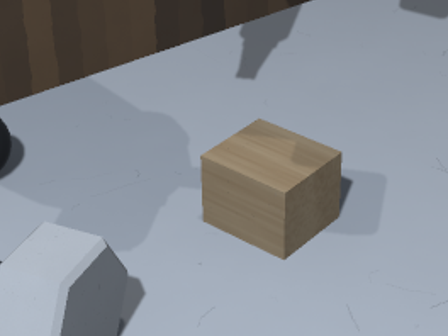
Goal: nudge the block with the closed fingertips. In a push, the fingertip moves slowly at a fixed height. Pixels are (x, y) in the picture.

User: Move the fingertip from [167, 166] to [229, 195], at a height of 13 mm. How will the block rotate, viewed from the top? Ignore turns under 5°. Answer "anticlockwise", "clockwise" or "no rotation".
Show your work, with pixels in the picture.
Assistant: In the picture, it goes mostly right.
The center of mass is at [271, 187]. Projected to the push's height, it's at [271, 199].
The push's line passes below the center of mass.
Pushing right, below the center of mass, turns it counterclockwise.
Answer: anticlockwise
